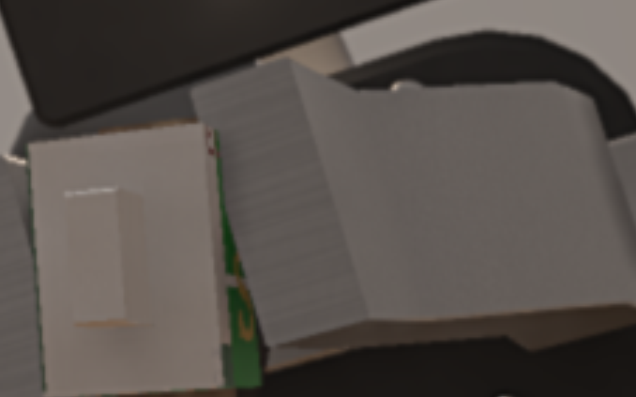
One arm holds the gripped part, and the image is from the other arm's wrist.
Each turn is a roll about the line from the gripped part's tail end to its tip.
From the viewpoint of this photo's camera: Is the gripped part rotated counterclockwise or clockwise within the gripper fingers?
Clockwise

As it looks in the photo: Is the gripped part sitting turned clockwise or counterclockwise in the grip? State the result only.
Clockwise

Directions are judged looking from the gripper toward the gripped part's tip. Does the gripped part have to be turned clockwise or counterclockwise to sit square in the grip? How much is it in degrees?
12° clockwise
